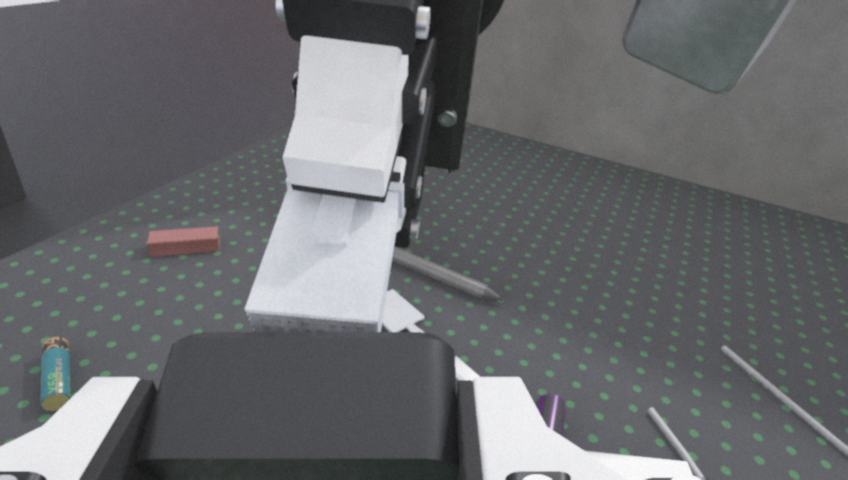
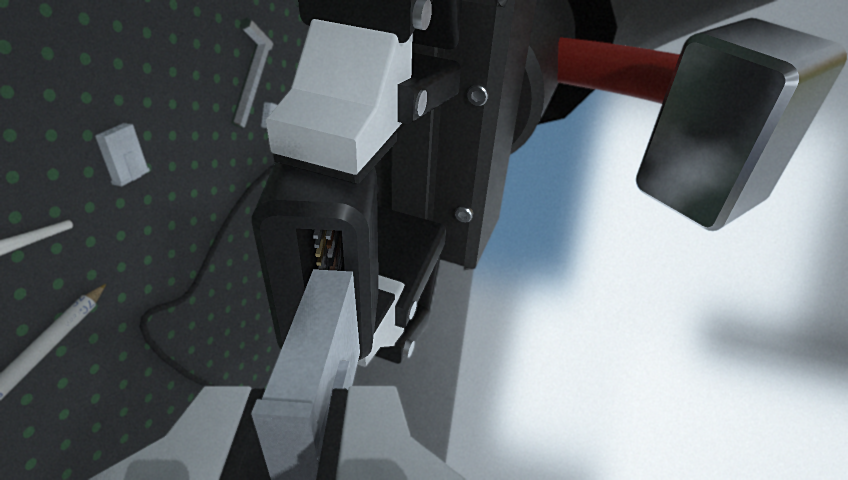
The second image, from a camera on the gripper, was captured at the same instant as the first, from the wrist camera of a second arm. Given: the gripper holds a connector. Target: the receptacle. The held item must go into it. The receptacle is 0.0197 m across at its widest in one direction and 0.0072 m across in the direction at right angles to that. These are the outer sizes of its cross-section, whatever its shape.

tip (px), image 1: [313, 328]
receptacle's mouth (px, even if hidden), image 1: [358, 350]
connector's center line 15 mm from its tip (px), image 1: [333, 249]
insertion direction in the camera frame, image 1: [0.00, 0.80, -0.60]
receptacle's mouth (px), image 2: [323, 274]
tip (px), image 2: [338, 312]
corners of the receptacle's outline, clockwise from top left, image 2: [295, 228], [341, 230], [347, 314], [308, 313]
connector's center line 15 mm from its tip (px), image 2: [317, 380]
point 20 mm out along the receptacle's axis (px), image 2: [300, 374]
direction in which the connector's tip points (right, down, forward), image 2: [0.08, -0.58, 0.81]
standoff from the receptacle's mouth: 2.4 mm
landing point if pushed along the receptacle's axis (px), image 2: [340, 302]
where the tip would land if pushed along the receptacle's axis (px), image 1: [311, 343]

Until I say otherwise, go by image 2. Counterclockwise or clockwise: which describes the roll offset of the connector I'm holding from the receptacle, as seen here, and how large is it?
Counterclockwise, 2.2°.

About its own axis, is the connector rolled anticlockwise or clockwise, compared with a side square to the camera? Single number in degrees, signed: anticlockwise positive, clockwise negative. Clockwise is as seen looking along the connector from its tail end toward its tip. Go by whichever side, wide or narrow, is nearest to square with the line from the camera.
17.0

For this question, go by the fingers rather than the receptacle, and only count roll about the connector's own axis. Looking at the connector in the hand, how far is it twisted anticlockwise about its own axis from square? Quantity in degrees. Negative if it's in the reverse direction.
-0.2

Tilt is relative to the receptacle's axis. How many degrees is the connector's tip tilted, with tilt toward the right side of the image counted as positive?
4.6°

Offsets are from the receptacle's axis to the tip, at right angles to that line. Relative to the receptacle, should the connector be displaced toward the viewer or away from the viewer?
Toward the viewer

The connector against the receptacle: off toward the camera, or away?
away

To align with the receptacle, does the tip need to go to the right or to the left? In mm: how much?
3.7 mm left

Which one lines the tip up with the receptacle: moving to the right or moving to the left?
left

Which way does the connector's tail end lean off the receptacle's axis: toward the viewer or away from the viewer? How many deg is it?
3.7° toward

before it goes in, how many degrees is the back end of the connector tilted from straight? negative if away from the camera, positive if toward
+3.7°

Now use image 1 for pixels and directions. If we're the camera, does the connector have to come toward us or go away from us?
away from us

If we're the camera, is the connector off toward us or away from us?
toward us
